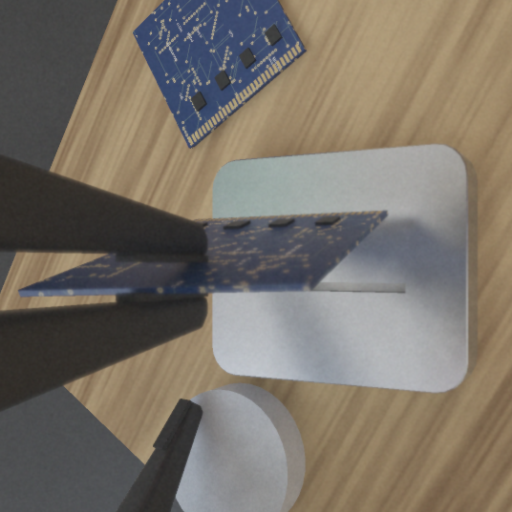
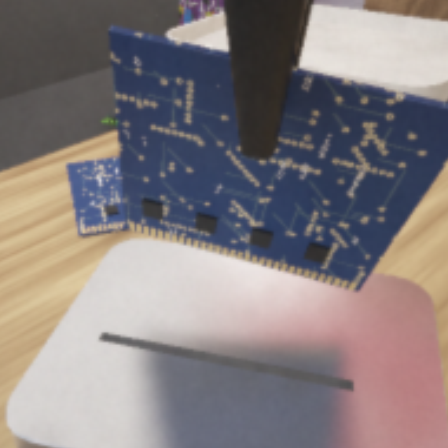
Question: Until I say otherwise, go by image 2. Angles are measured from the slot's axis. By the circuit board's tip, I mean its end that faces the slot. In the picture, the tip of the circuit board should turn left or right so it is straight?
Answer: right
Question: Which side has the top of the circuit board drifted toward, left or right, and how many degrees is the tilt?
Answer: Right, 6°
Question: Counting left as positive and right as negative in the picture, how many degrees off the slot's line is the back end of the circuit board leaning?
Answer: -6°
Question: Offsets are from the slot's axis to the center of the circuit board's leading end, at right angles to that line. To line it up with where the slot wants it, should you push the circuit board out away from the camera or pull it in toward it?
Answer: Pull in
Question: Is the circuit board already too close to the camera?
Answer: No
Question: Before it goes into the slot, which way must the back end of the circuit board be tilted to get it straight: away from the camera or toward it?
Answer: The back end must be tilted 21° away from the camera.
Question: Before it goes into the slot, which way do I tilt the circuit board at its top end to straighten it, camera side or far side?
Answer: Far side
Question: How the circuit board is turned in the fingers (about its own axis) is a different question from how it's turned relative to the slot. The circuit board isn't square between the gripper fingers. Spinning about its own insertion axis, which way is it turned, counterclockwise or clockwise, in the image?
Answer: counterclockwise
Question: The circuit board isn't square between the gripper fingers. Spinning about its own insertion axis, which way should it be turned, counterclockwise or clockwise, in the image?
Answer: clockwise
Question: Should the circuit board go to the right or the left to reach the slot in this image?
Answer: The left
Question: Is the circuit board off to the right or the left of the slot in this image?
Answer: The right
